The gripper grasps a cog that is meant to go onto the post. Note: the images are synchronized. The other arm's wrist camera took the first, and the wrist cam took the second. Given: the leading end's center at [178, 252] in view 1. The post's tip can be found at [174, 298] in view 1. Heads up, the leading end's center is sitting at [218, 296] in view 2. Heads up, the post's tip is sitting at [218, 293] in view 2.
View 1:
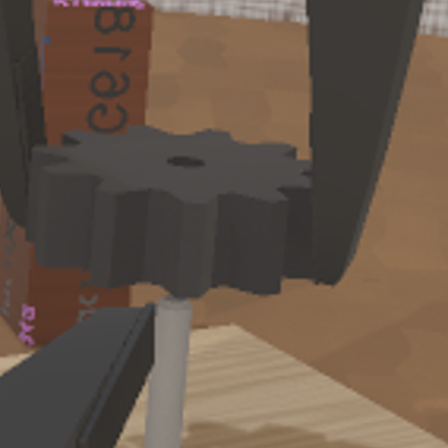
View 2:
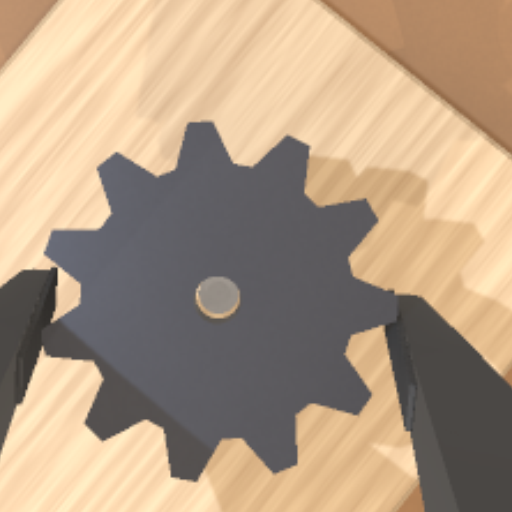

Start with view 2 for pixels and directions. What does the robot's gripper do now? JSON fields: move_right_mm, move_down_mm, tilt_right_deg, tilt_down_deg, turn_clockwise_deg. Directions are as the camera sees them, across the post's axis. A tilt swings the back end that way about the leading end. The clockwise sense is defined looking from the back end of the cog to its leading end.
{"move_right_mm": 0.0, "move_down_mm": 0.0, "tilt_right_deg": 0, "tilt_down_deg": 0, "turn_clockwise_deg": 0}
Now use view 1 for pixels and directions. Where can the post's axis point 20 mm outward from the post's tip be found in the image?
[186, 162]
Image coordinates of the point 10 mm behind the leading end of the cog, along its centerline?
[184, 183]
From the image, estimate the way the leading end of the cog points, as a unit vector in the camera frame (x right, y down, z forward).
[-0.11, 0.97, 0.21]
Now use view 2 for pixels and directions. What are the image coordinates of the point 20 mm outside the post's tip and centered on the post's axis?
[217, 300]
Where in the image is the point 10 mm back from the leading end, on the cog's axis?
[217, 299]
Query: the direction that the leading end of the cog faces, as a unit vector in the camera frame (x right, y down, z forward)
[0.00, 0.08, 1.00]
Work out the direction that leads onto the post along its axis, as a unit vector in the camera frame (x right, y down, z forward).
[0.00, 0.07, 1.00]
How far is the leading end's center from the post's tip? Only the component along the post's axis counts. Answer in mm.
6.9 mm
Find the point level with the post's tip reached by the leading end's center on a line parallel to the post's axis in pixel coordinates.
[218, 293]
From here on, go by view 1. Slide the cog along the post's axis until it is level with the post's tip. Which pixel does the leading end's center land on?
[174, 298]
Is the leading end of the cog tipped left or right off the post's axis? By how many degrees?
0°
